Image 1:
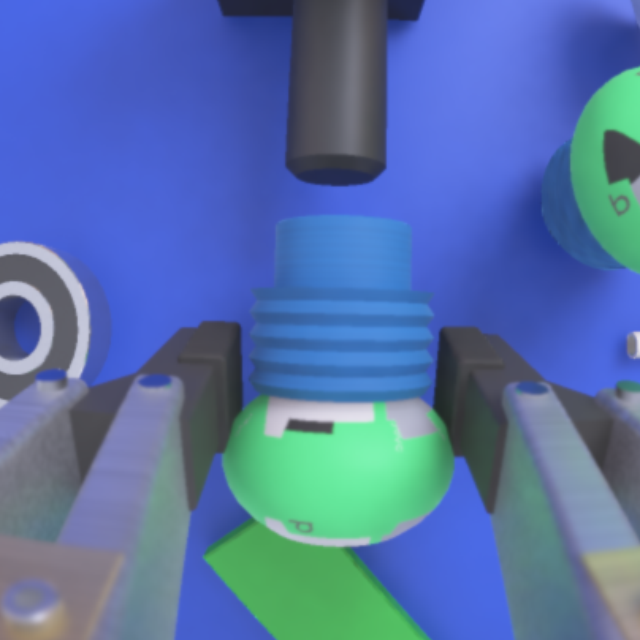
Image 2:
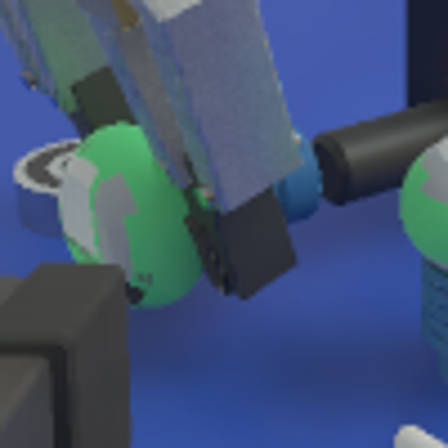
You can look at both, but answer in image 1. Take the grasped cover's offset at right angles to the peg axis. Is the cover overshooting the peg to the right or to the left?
right

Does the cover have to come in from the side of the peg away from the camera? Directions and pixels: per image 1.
No

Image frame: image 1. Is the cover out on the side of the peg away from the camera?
No

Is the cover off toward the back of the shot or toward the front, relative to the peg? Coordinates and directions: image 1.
Toward the front
